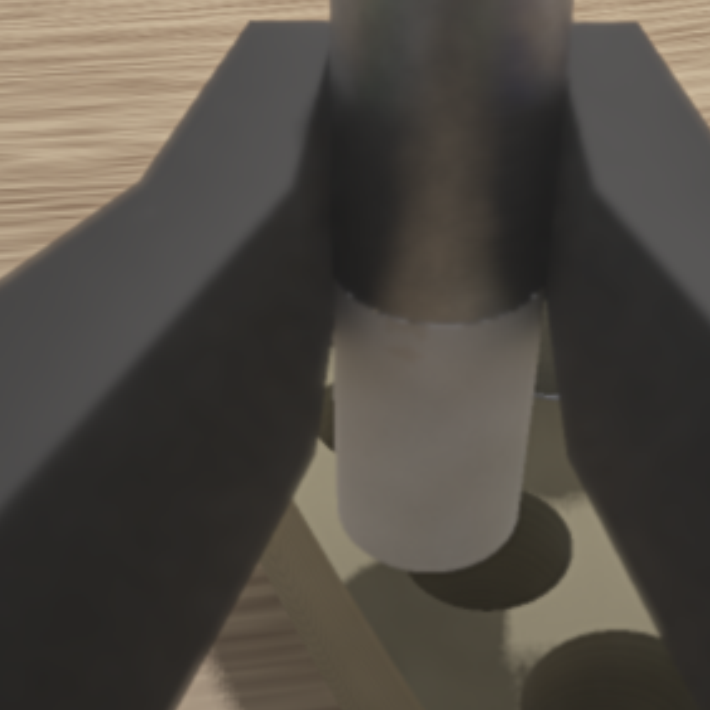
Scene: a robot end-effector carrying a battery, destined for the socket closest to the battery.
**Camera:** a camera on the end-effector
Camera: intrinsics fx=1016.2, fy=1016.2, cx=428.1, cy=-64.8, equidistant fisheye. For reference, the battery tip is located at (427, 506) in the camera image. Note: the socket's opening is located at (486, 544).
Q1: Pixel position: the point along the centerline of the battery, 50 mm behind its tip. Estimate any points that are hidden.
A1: (449, 63)
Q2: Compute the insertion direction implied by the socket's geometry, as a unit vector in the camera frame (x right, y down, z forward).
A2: [0.00, 0.96, 0.28]
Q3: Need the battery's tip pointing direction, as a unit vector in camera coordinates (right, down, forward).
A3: [-0.03, 0.96, 0.28]
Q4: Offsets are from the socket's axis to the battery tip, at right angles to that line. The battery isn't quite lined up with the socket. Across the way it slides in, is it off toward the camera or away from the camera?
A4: toward
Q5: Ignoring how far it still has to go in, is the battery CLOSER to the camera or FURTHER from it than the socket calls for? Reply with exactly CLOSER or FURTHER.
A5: CLOSER
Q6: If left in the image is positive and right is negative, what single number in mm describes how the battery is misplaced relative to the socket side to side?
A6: +6.4 mm
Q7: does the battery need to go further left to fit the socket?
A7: no
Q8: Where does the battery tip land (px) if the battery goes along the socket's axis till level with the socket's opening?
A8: (427, 569)
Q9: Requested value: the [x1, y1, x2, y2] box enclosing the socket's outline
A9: [400, 485, 573, 610]
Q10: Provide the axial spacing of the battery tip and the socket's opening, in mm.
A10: 10.8 mm
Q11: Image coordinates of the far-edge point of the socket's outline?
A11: (486, 484)
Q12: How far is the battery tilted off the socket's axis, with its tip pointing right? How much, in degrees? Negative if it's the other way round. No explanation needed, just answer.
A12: -2.1
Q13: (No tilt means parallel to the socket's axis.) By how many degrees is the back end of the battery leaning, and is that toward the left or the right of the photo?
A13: 2.1°, toward the right.
